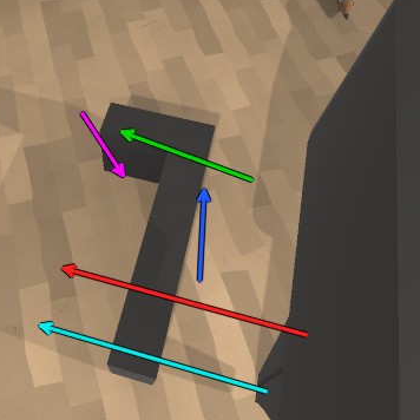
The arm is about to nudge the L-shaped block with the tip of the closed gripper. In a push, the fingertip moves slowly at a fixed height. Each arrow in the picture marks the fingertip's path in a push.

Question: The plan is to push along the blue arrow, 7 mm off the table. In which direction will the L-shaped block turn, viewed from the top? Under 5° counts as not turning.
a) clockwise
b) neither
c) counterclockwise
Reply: b
